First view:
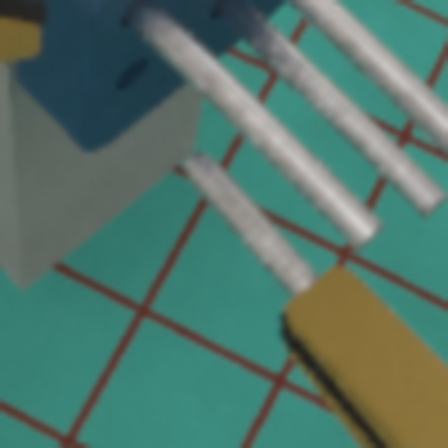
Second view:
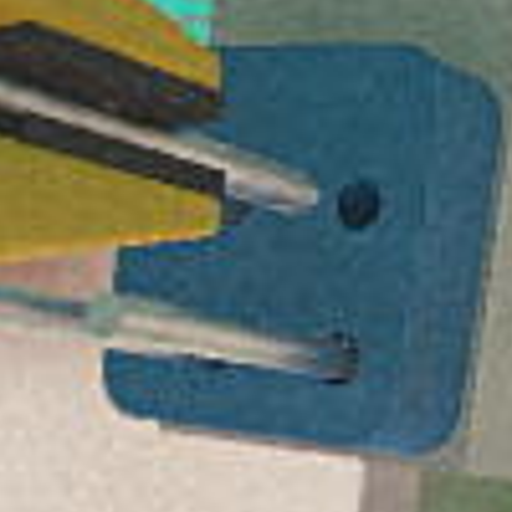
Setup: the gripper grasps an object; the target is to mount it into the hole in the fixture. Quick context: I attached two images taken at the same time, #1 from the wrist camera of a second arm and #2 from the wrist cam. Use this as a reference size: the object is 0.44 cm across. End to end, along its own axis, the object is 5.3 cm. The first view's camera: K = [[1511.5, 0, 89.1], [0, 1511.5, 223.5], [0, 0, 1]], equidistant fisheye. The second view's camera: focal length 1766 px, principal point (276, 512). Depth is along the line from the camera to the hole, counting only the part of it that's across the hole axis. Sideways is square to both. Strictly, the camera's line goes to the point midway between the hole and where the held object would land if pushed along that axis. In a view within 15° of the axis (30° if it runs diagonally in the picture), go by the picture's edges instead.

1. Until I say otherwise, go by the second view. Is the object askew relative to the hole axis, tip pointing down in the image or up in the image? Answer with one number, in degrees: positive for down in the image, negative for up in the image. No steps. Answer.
0
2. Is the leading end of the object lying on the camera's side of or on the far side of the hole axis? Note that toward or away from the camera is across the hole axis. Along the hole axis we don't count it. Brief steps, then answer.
The second view: tip at (306, 195), hole at (358, 204)
The first view: tip at (191, 158), hole at (132, 74)
Let g be the gap along the axis, d the offset away from the second view's camera, and s the offset downward in the second view
s ≈ 0.9 mm
In the second view it looks 5.3 mm out along the axis: 0.55 g + 0.83 d = 5.3
In the first view it looks 13.0 mm out along the axis: 0.95 g + 0.18 d - 0.27 s = 13.0
Solving: g = 14.6 mm, d = -3.3 mm
Final answer: Camera's side
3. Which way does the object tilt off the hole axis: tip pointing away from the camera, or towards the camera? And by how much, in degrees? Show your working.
If it were straight, the object would be seen about 35° from end-on
It's seen about 32° from end-on
Its rear end leans 35 - 32 = 3° towards the camera, so its tip points away from the camera
Final answer: Away, 3°
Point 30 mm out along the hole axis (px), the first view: (289, 232)
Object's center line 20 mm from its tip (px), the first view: (292, 273)
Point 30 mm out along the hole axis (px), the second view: (195, 148)
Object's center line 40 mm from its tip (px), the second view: (66, 118)
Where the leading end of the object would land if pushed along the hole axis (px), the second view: (380, 220)
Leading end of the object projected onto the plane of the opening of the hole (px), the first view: (115, 81)
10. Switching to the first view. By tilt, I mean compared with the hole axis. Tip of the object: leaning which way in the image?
Right
